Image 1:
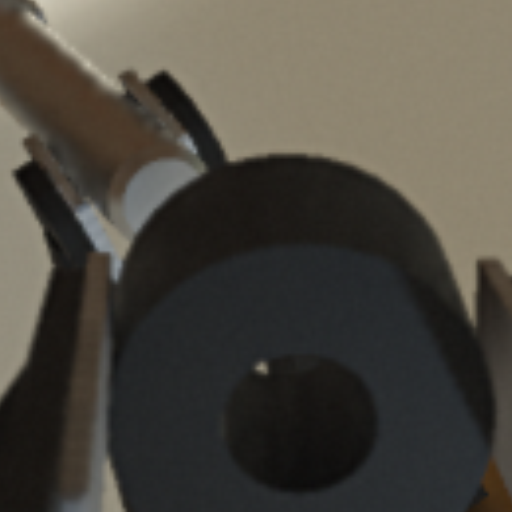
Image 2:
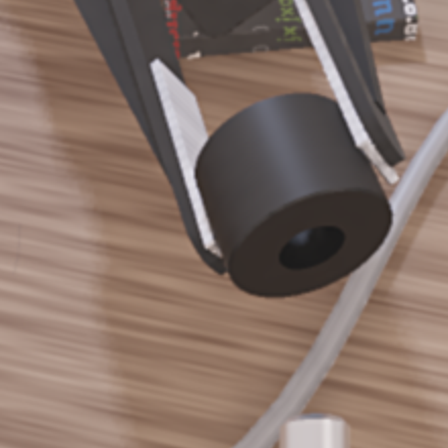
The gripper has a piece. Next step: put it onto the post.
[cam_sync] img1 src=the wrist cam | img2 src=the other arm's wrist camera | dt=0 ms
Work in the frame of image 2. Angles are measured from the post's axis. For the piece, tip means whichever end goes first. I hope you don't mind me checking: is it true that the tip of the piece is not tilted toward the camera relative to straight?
No

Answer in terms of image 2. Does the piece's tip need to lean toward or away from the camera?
It needs to lean away from the camera.

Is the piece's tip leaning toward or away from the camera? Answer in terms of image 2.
It's leaning toward the camera.

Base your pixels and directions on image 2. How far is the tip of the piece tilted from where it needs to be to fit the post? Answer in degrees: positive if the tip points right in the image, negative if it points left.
+19°

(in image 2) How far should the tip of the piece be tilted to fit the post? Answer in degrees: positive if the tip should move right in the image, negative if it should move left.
-19°
